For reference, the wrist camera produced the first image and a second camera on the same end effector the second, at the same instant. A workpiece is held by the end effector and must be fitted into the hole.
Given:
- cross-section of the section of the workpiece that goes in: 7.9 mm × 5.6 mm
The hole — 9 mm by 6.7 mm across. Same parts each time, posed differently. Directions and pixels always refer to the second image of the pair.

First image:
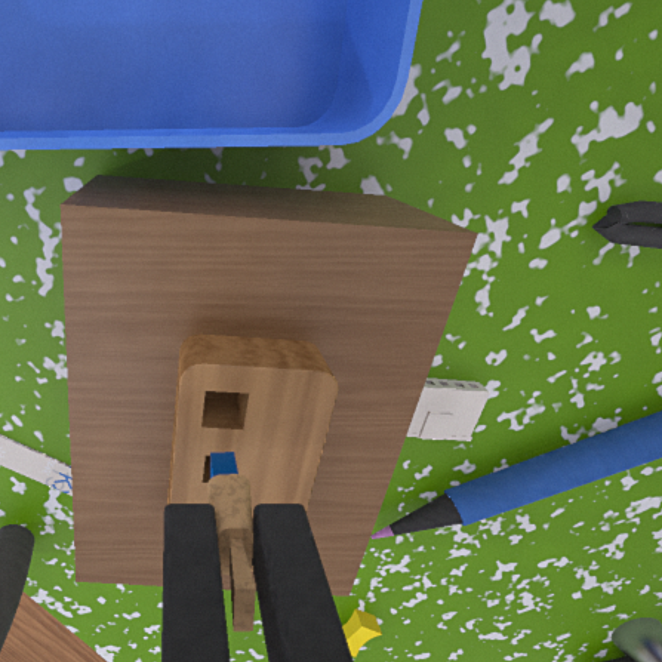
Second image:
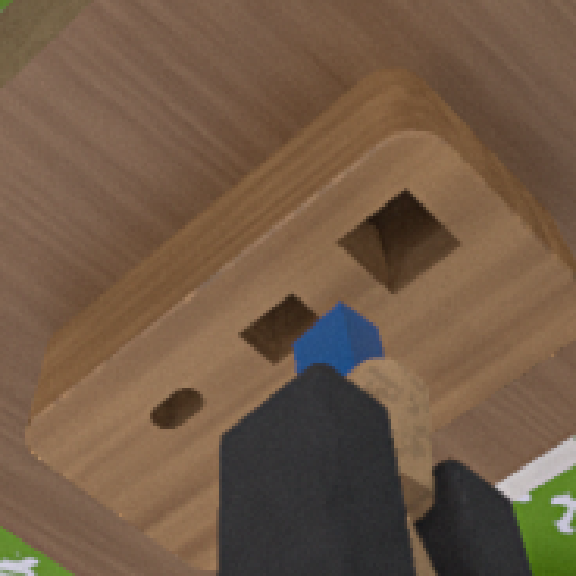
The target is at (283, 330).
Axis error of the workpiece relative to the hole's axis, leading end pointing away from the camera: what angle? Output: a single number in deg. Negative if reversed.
0.2
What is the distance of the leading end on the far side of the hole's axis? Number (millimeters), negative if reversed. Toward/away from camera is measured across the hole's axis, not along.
-4.5
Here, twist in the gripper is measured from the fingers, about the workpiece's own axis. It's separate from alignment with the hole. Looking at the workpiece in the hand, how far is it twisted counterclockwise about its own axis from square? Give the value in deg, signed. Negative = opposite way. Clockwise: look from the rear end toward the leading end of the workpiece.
2.1
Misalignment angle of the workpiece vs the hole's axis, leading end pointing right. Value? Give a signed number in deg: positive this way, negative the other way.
-1.6
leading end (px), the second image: (334, 333)
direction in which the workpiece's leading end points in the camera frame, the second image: [-0.04, -0.47, 0.88]
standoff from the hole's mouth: 7.4 mm

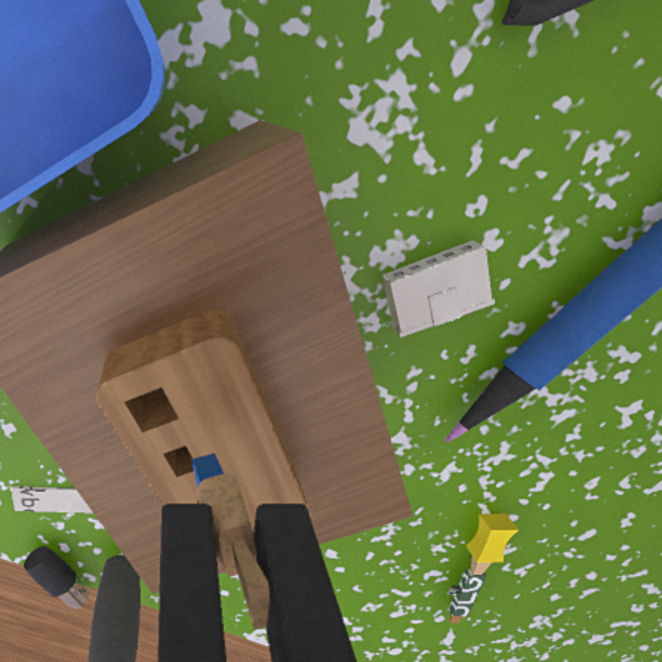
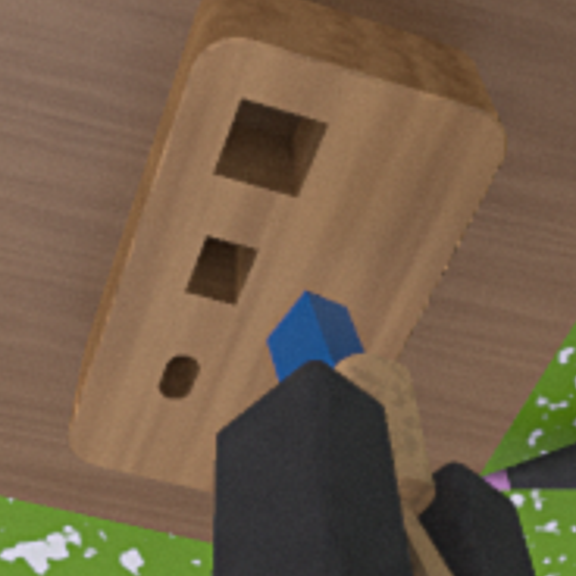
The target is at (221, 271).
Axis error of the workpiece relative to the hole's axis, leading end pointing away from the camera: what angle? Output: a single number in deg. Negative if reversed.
-3.6
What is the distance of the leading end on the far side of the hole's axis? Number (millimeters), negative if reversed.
-1.9
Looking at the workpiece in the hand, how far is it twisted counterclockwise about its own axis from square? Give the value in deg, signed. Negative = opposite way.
10.0
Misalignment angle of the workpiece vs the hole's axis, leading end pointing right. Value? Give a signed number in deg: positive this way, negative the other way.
-10.5
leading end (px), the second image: (305, 321)
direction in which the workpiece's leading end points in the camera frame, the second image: [-0.18, -0.54, 0.82]
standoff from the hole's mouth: 12.3 mm
